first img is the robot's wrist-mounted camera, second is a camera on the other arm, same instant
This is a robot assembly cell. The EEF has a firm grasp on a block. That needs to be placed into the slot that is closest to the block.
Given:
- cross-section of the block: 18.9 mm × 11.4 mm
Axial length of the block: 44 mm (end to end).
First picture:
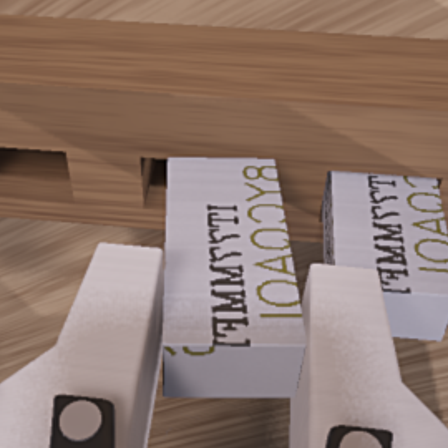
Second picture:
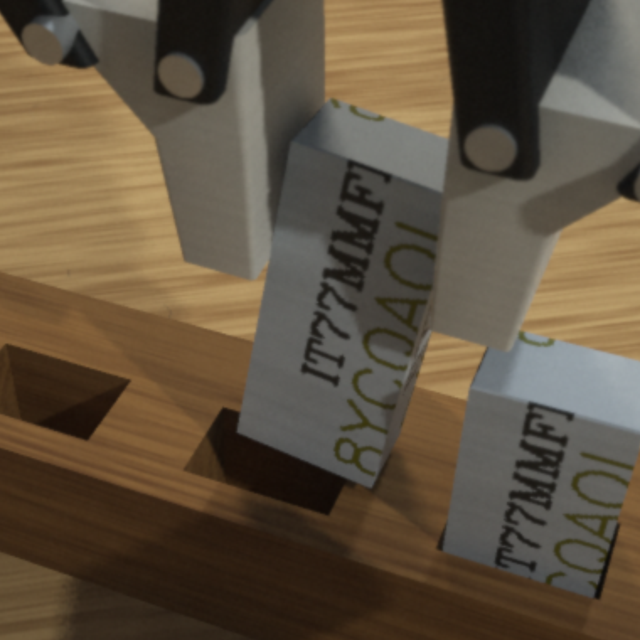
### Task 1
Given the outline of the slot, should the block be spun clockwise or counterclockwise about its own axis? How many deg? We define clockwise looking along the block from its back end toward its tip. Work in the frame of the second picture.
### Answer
Counterclockwise, 1.3°

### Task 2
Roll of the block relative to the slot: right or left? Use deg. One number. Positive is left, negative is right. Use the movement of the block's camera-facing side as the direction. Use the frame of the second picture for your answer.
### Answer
1.3

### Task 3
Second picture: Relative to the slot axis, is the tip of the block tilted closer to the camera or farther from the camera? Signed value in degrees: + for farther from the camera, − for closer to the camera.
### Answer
-1.9

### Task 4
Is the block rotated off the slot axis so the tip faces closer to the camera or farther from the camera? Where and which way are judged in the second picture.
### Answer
Closer

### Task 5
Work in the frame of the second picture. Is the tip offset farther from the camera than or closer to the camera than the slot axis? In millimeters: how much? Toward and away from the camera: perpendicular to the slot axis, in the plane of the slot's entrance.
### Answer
Farther, 1.9 mm

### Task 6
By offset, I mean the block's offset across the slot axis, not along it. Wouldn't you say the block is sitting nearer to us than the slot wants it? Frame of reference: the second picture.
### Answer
No

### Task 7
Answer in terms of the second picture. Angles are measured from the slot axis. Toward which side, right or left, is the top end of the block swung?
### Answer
right

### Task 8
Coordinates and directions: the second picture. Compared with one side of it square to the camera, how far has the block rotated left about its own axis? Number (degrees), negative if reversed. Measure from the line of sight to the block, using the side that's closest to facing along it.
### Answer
12.2
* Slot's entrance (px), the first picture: (194, 187)
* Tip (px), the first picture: (219, 183)
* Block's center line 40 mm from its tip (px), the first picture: (230, 351)
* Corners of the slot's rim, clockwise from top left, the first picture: (140, 156), (250, 164), (246, 216), (143, 208)
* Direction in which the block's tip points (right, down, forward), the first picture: [-0.02, -0.66, 0.75]
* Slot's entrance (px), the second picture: (273, 459)
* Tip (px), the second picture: (319, 435)
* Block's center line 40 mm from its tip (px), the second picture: (384, 175)
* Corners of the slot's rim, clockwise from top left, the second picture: (222, 406), (362, 447), (328, 516), (182, 470)
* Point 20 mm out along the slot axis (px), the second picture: (274, 345)
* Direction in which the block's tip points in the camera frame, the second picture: [-0.15, 0.72, 0.68]
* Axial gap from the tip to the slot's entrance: 2.8 mm
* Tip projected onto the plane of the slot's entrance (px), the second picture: (318, 449)
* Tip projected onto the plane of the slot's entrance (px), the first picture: (220, 173)

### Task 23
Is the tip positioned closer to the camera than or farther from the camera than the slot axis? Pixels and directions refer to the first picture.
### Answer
Closer

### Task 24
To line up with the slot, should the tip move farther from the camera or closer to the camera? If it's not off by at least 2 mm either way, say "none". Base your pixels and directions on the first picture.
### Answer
Farther
